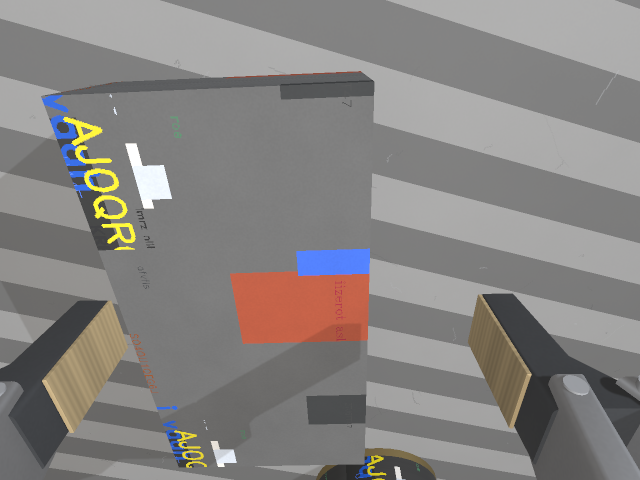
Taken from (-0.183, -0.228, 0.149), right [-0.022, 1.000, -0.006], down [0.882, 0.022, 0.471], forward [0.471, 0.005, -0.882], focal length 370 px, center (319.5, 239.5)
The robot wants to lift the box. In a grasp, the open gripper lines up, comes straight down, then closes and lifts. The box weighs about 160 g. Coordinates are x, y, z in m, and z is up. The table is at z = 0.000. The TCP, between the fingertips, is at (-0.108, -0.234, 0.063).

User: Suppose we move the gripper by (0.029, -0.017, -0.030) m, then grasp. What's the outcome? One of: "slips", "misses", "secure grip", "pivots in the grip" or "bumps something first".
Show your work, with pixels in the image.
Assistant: Open fingertips: (131, 329) and (389, 325)
Their height above the table: 0.032 m
Way in: clear.
The fingers overlap it by 0.009 m from their tips.
Width at the pads: 0.092 m
Once gripped, the pads press on it head-on.
Weight: about 160 g
Center of mass: (256, 298), 0.006 m horizontally from the middle of where it's gripped
The pads can hold that.
Answer: secure grip
